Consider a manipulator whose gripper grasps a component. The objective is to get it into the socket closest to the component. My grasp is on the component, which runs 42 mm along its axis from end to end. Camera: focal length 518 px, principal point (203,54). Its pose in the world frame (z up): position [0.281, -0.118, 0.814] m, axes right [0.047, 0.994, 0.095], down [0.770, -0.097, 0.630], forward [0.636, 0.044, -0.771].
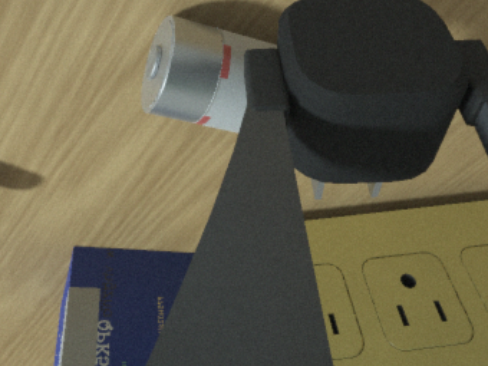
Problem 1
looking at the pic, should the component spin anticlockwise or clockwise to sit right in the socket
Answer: anticlockwise
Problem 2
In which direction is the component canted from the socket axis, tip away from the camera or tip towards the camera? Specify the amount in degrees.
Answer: away, 4°
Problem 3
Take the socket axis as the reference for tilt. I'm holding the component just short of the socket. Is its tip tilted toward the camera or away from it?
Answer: Away from the camera.
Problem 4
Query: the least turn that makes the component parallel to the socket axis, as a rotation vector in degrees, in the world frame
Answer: [0, -4, 0]
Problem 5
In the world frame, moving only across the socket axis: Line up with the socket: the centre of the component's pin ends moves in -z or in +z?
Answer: -z
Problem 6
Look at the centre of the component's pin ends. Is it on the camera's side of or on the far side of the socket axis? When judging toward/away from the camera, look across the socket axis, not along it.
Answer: camera's side
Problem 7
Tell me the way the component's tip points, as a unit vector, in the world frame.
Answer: [1.00, 0.00, -0.07]
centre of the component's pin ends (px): (338,168)
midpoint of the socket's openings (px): (310,310)
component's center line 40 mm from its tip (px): (367,44)
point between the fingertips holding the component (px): (359,57)
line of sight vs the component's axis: 36°
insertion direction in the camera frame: [0.05, 0.77, 0.64]
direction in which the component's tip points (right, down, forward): [0.04, 0.72, 0.69]
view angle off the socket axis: 25°
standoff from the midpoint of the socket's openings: 76.8 mm
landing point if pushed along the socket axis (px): (311,313)
